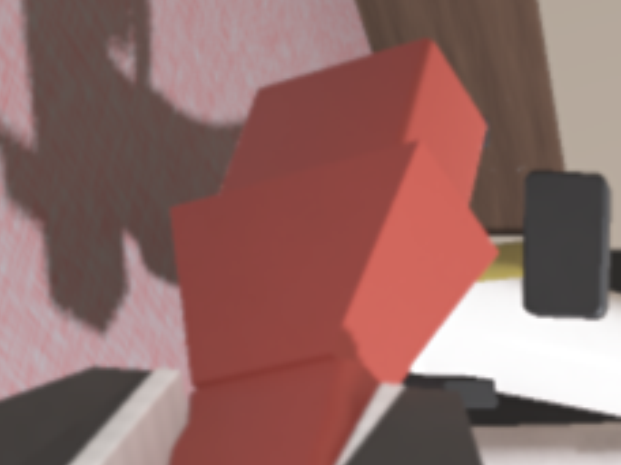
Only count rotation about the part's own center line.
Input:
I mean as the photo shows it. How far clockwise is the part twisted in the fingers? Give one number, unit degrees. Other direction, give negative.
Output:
-23
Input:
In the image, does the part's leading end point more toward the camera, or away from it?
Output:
Away
